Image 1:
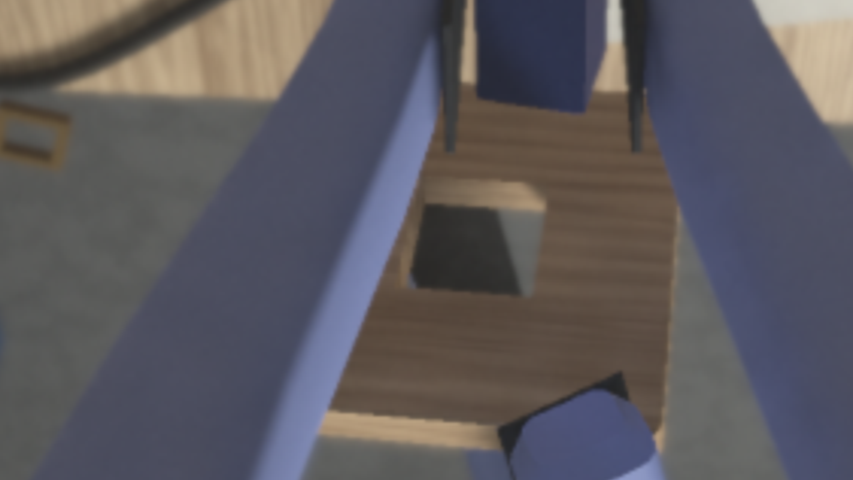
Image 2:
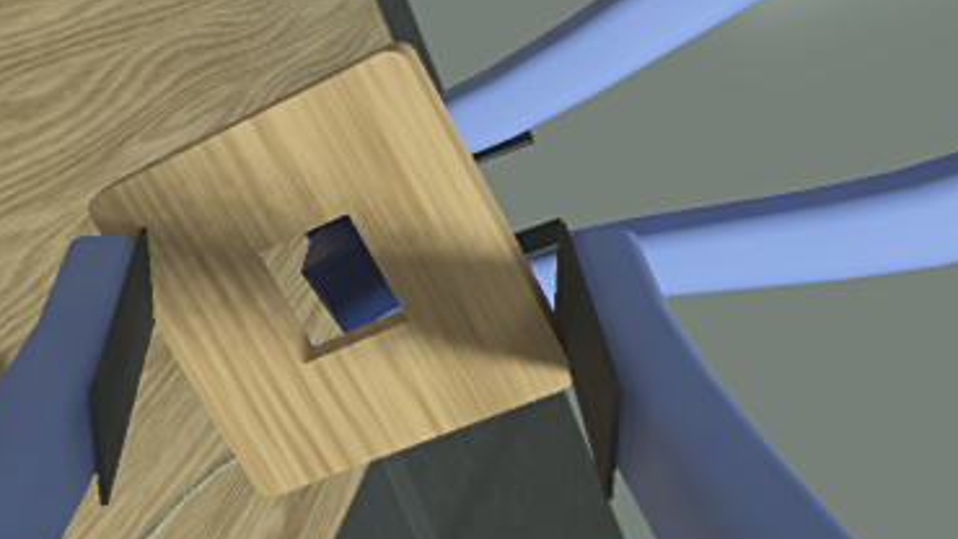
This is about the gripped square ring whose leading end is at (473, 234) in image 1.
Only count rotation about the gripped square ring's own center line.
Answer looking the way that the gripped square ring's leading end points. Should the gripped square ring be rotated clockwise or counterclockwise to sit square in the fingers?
clockwise
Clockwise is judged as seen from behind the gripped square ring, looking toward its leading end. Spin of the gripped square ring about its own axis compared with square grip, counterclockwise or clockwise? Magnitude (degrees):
counterclockwise, 29°
